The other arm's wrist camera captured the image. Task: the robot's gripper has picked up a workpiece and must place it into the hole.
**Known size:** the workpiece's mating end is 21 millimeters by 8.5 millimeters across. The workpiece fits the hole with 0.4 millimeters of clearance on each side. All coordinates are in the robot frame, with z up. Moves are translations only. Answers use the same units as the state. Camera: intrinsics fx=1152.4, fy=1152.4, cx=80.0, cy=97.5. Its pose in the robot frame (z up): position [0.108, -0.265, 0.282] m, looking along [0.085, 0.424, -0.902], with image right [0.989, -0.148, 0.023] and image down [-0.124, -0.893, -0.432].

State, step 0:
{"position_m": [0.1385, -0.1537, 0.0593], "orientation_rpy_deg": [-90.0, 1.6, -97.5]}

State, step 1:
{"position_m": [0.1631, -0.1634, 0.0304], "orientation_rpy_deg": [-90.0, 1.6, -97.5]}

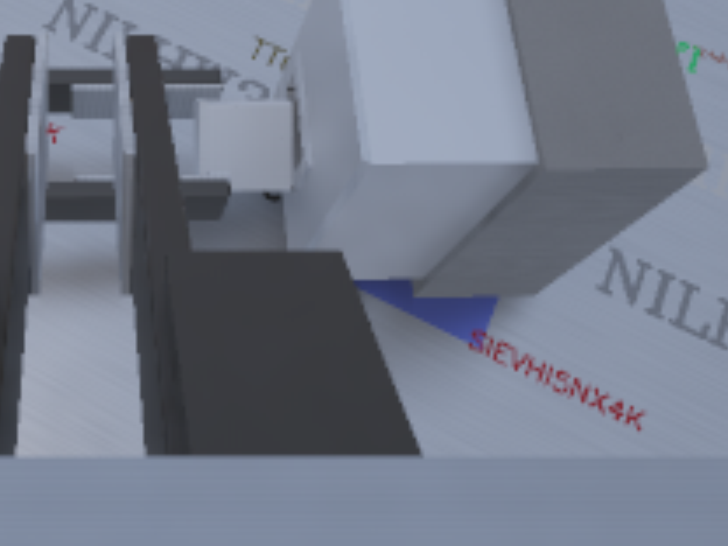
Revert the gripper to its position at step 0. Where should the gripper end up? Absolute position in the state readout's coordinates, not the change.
[0.1385, -0.1537, 0.0593]
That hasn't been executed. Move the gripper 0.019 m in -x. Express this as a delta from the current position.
[-0.0190, 0.0000, 0.0000]
